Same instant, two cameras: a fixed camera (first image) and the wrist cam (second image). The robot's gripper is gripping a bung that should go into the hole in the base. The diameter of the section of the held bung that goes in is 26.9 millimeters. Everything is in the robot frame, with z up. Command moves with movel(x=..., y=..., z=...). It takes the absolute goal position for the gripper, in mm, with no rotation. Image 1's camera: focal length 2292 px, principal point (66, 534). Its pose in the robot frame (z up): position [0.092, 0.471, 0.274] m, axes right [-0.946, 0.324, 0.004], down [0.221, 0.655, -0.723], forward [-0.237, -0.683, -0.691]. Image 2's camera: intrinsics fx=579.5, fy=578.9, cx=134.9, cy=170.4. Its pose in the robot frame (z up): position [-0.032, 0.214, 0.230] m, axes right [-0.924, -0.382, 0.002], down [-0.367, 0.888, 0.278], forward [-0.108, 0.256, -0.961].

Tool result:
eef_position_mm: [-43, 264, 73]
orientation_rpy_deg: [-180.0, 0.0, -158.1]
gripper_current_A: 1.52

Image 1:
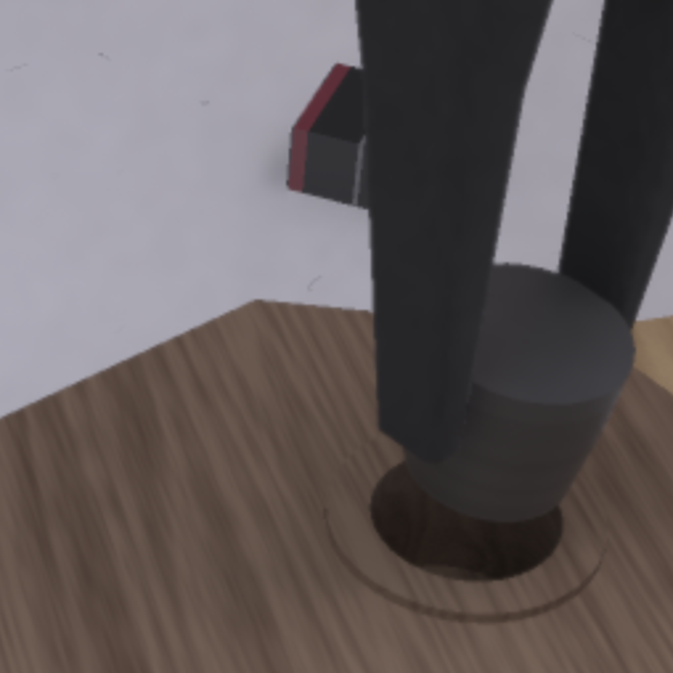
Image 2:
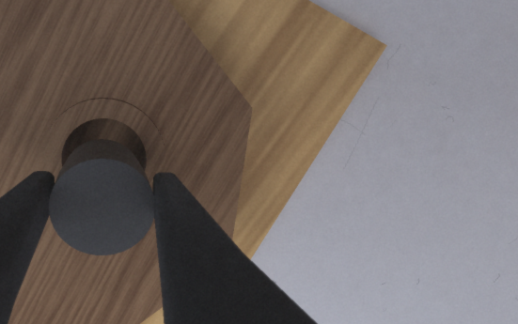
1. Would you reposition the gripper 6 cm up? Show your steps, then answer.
Now at [-43, 264, 73]
Move by [0, 0, 60]
x: -43 + 0 = -43
y: 264 + 0 = 264
z: 73 + 60 = 133
Answer: movel(x=-43, y=264, z=133)
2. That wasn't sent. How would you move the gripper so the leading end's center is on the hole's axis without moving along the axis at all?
movel(x=-42, y=262, z=73)
